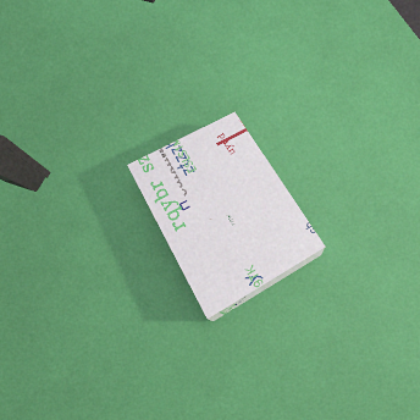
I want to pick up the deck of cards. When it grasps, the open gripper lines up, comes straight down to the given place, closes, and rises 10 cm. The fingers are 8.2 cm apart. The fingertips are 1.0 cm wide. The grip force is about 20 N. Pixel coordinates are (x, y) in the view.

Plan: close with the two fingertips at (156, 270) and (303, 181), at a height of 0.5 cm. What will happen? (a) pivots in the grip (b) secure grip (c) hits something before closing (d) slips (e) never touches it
b
